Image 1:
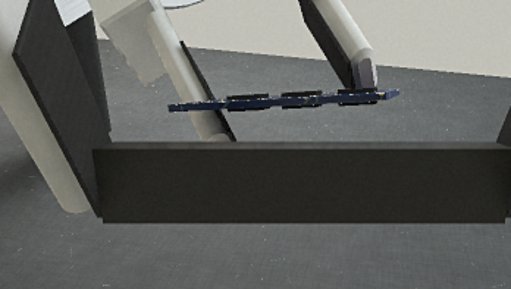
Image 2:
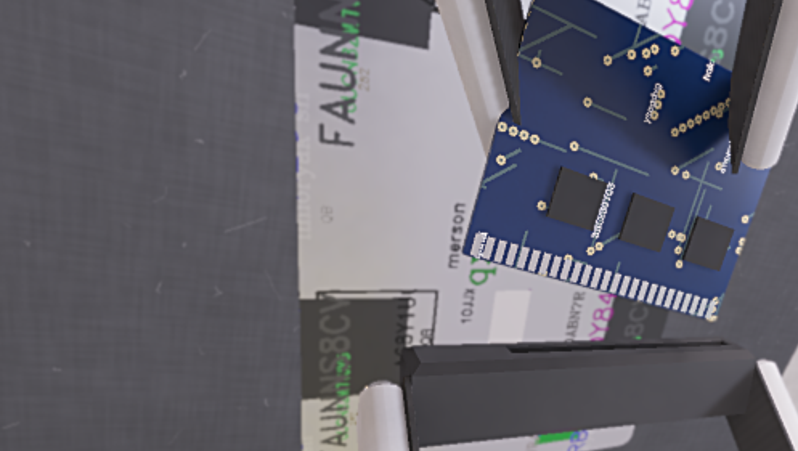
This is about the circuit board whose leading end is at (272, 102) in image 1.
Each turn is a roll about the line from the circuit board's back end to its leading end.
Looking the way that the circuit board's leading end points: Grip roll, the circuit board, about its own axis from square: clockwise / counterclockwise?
Counterclockwise
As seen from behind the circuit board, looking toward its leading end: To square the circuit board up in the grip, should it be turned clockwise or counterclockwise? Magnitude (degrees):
26° clockwise
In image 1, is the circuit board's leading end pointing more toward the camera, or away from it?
Toward
